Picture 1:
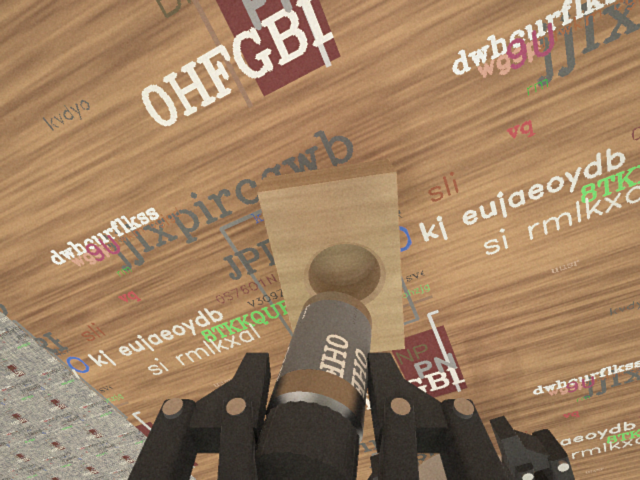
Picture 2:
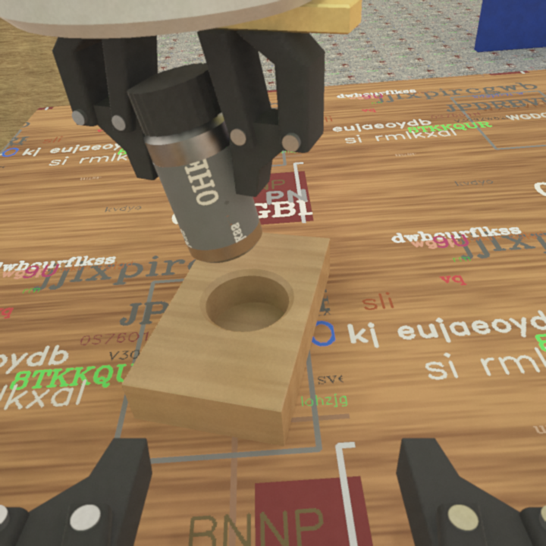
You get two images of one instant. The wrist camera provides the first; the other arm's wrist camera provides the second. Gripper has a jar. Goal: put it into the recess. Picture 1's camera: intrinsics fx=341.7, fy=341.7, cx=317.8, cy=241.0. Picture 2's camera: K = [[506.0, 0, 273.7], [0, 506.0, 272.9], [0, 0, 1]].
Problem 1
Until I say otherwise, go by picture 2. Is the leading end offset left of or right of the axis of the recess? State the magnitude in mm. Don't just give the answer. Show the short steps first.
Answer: Leading end at (227, 244), recess at (246, 298)
Gap along the axis ≈ 23.6 mm
Pushed straight in, it lands at (235, 296)
Its miss has a component of 11.3 px left
Scale that way ≈ 2.73 px/mm
Offset = 11.3 / 2.73 = 4.1 mm
=> left, 4.1 mm
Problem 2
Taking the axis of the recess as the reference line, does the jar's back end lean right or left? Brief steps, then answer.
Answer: Leading end at (227, 244)
50 mm back along its center line: (176, 98)
If it were straight, that would be at (205, 97)
The difference has a component of 30.3 px left
At about 3.58 px/mm, that's 30.3 / 3.58 = 8.5 mm
Its back end leans asin(8.5 / 50) = 10° that way, so its leading end points right
=> left
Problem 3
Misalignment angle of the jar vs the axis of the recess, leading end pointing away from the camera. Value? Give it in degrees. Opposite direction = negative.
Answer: -5
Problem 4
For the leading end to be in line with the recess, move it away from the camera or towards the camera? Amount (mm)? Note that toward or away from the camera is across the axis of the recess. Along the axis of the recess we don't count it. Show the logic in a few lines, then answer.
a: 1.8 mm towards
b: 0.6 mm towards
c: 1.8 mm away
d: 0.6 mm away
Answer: Picture 2: leading end at (227, 244), recess at (246, 298)
Picture 1: leading end at (336, 316), recess at (344, 278)
Let g be the gap along the axis, d the offset away from picture 2's camera, and s the offset to the right in picture 2
s ≈ -4.1 mm
In picture 2 it looks 18.9 mm out along the axis: 0.75 g + 0.66 d + 0.01 s = 18.9
In picture 1 it looks 13.5 mm out along the axis: 0.57 g - 0.75 d - 0.32 s = 13.5
Solving: g = 23.7 mm, d = 1.8 mm
=> a
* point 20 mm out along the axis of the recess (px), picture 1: (348, 308)
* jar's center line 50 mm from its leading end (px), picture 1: (306, 457)
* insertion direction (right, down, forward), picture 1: [0.00, -0.48, 0.88]
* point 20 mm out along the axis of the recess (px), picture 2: (241, 254)
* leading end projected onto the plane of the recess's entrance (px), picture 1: (334, 279)
